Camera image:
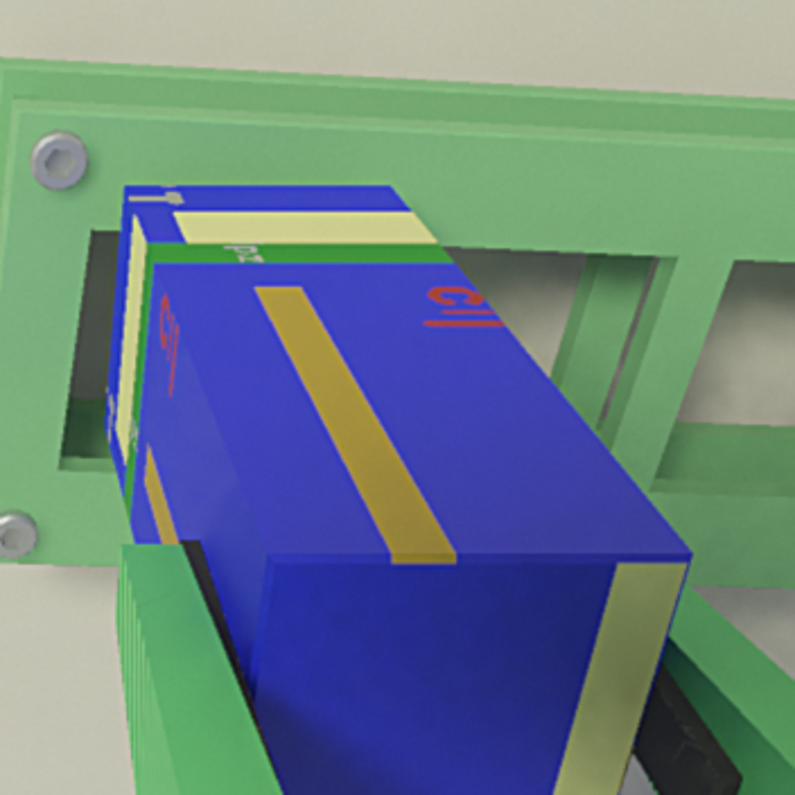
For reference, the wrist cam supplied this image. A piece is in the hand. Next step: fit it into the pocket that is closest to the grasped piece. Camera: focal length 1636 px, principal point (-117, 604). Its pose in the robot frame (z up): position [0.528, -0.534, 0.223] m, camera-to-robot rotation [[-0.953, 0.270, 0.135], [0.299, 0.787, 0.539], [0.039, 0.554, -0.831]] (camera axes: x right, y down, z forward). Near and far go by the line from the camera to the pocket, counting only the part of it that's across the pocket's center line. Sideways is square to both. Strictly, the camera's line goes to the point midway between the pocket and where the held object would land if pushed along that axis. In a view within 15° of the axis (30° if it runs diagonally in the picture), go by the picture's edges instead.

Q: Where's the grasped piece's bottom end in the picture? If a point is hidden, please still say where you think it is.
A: (241, 309)

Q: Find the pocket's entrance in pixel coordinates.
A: (202, 360)

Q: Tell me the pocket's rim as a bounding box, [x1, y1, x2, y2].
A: [57, 229, 360, 479]

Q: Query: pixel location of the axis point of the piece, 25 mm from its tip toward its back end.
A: (283, 398)

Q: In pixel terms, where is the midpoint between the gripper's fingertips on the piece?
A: (370, 570)

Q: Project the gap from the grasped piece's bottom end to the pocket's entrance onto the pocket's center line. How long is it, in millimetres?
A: 7 mm

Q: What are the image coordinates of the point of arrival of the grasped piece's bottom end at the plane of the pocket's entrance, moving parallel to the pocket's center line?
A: (228, 286)

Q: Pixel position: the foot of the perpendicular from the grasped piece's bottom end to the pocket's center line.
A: (214, 385)

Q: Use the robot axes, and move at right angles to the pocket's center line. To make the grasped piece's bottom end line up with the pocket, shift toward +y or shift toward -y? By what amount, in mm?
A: 9 mm +y

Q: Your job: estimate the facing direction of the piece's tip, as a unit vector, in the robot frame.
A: [-0.03, 0.03, -1.00]

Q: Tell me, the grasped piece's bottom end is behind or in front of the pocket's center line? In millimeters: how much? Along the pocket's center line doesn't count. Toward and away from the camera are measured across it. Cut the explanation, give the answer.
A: 8 mm in front

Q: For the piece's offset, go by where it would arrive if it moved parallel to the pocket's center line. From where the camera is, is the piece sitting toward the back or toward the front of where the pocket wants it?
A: front

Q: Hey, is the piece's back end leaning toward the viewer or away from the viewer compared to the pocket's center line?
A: Toward

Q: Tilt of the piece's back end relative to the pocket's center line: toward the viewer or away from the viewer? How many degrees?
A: 2° toward

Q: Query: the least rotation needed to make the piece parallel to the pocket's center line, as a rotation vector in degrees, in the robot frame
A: [-2, -2, 0]

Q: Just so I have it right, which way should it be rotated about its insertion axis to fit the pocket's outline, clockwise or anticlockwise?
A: Clockwise

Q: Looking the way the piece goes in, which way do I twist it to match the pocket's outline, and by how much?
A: Clockwise, 4°

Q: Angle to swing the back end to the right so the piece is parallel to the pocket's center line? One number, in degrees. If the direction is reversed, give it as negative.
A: +1
